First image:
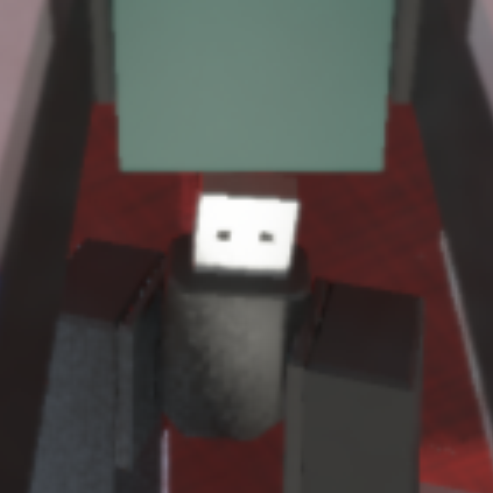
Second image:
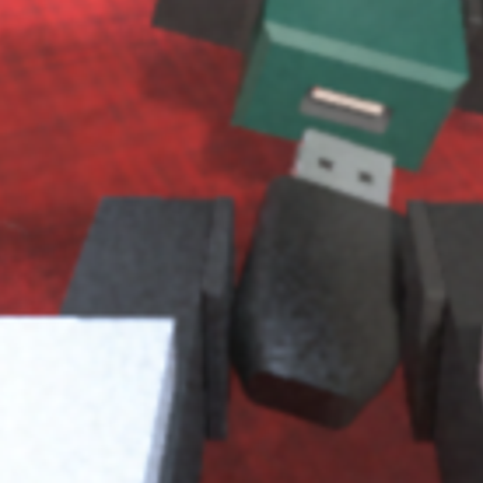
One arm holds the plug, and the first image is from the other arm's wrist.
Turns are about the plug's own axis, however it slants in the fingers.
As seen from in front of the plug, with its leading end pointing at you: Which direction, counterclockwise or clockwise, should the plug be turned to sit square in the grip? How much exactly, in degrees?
clockwise, 17°
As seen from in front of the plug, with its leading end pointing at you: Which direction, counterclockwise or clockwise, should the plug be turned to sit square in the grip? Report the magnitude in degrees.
clockwise, 17°
